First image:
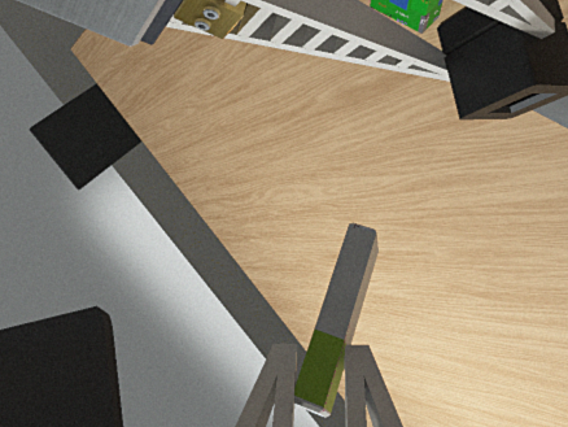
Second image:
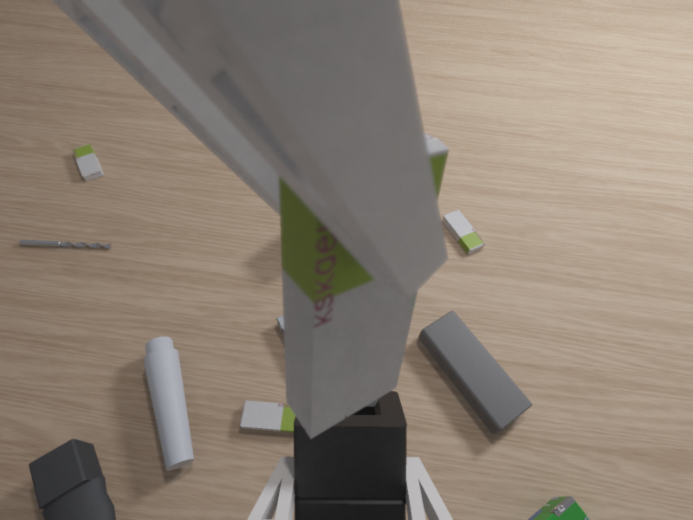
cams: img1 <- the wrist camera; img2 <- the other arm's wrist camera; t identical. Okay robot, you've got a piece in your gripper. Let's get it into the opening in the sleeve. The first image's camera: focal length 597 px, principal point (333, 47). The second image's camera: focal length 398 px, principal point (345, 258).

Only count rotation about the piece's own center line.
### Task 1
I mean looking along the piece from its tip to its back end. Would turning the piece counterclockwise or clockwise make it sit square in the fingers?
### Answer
counterclockwise
